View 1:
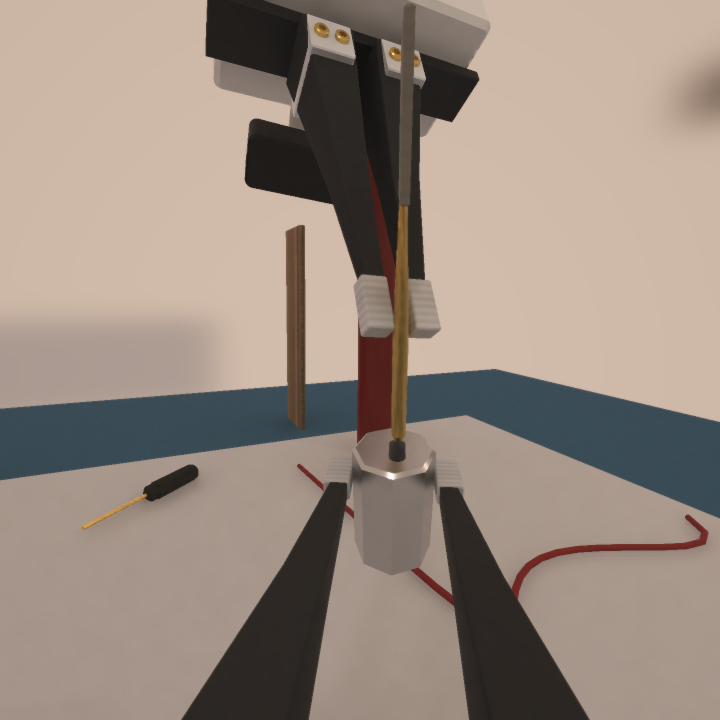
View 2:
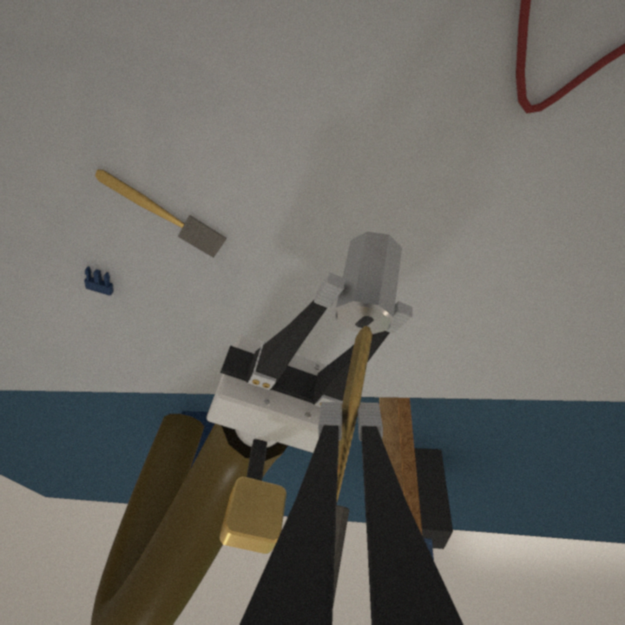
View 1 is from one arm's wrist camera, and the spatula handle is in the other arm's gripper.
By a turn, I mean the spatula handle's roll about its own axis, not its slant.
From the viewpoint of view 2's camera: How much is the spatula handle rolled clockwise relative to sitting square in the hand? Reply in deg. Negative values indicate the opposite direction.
24.8
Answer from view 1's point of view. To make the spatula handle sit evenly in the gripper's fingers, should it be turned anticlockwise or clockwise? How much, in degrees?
24.8° anticlockwise
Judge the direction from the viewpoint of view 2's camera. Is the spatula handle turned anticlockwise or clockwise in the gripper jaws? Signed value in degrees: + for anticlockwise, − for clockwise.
-24.8
